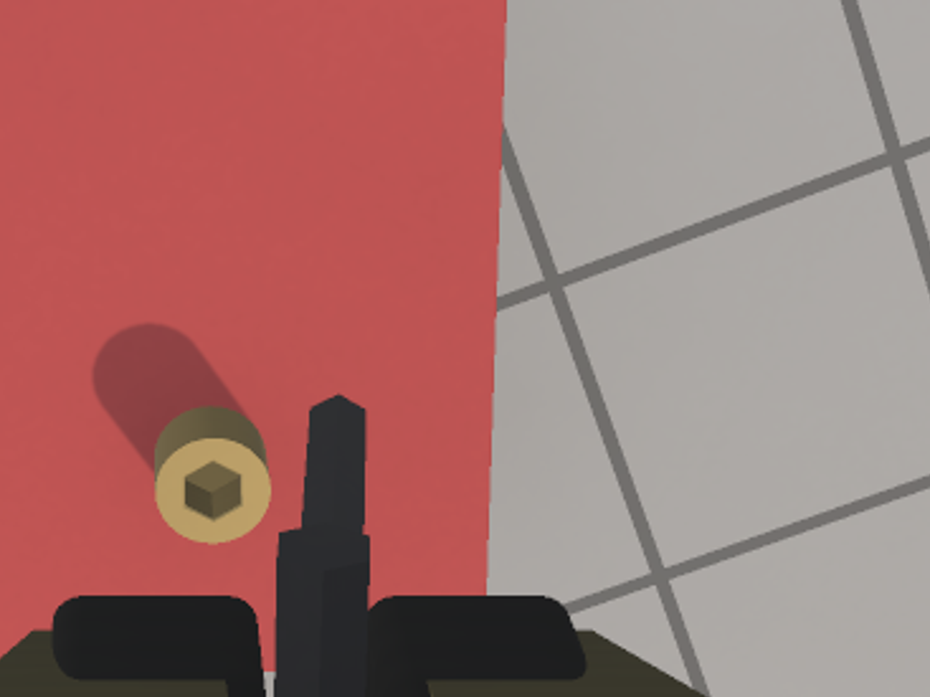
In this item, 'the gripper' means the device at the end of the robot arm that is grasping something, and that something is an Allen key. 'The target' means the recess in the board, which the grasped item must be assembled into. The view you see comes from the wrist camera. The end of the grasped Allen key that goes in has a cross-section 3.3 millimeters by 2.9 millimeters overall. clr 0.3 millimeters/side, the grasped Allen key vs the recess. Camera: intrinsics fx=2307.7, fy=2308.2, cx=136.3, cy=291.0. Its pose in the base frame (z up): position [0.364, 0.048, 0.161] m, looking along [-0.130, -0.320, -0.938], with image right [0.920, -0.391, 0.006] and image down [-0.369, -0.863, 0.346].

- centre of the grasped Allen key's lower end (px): (337, 421)
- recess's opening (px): (213, 491)
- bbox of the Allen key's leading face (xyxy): [309, 393, 366, 449]
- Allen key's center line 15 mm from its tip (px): (331, 557)
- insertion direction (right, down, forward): [-0.01, -0.35, 0.94]
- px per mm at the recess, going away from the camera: 14.8
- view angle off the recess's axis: 25°
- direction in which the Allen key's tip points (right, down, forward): [0.10, -0.36, 0.93]
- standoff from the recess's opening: 19.8 mm
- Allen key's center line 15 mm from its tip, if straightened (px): (367, 554)
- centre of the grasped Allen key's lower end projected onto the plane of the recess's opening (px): (308, 288)
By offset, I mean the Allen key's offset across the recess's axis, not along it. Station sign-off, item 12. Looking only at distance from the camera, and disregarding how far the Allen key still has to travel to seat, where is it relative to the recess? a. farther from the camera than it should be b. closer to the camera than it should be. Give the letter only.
b
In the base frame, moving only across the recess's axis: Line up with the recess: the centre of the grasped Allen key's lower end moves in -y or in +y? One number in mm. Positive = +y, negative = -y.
-10.0
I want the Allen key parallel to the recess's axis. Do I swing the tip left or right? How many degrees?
left, 6°
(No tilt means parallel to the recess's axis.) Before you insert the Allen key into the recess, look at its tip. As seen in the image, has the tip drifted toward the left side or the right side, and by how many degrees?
The right side, 6 degrees
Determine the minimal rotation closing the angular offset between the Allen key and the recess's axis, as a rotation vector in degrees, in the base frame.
[2, 6, 0]
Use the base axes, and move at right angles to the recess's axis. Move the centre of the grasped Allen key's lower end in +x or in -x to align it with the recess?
-x
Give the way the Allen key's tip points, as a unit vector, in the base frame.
[0.10, -0.03, -0.99]
